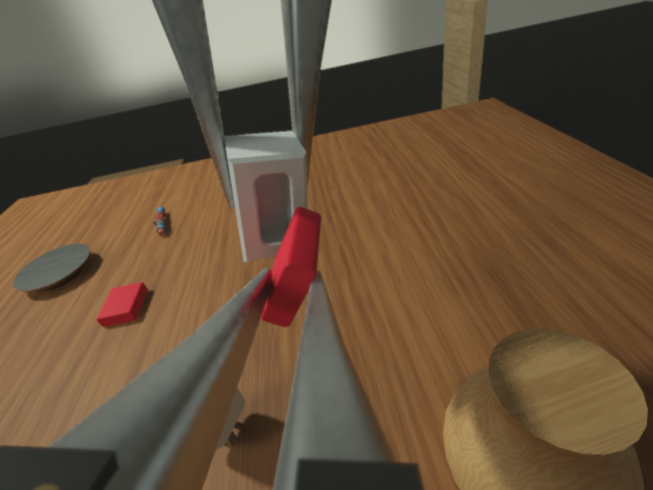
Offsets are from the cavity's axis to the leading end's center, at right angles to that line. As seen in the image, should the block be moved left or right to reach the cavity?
Left
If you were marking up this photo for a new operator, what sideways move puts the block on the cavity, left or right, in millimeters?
Left, 6 mm
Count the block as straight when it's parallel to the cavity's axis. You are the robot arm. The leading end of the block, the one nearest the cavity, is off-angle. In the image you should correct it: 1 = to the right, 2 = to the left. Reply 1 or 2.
2
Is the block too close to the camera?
No.
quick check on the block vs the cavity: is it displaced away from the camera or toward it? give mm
away from the camera, 14 mm
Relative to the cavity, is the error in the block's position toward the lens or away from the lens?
Away from the lens
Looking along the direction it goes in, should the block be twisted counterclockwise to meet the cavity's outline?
Yes.
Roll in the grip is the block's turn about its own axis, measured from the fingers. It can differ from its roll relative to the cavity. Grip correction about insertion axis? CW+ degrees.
-22°
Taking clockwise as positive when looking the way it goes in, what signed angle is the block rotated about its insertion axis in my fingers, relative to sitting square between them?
22°
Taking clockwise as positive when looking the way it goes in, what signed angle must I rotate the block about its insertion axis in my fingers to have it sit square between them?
-22°
